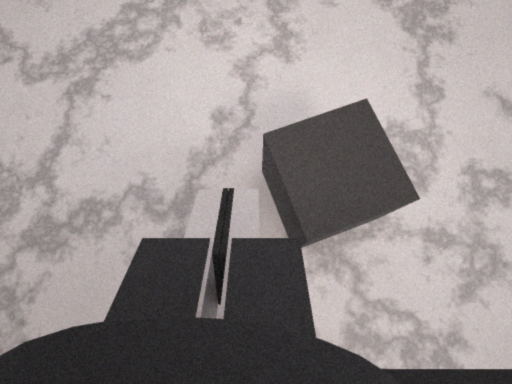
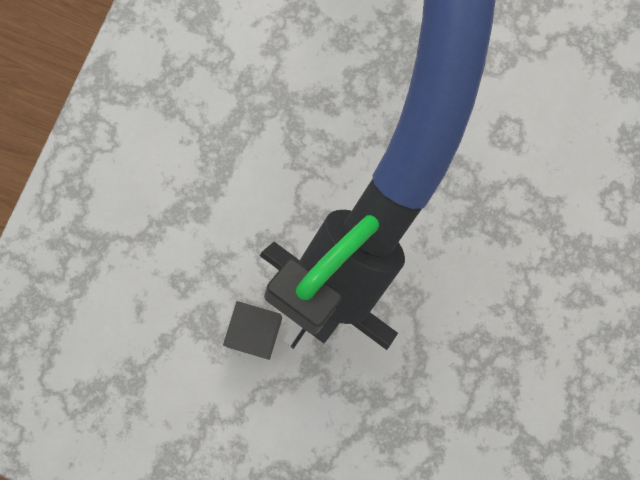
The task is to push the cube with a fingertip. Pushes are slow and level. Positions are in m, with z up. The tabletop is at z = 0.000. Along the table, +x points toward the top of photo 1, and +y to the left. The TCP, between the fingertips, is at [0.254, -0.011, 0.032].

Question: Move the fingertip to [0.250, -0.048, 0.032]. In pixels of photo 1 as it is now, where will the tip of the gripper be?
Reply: [333, 222]

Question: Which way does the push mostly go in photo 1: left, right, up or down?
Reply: right

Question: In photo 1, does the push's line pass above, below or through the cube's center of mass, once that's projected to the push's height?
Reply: Below it

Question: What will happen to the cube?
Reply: It slides, and turns counterclockwise by about 40° (seen from above).

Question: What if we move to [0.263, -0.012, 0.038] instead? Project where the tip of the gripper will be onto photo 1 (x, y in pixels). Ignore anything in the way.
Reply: [231, 185]
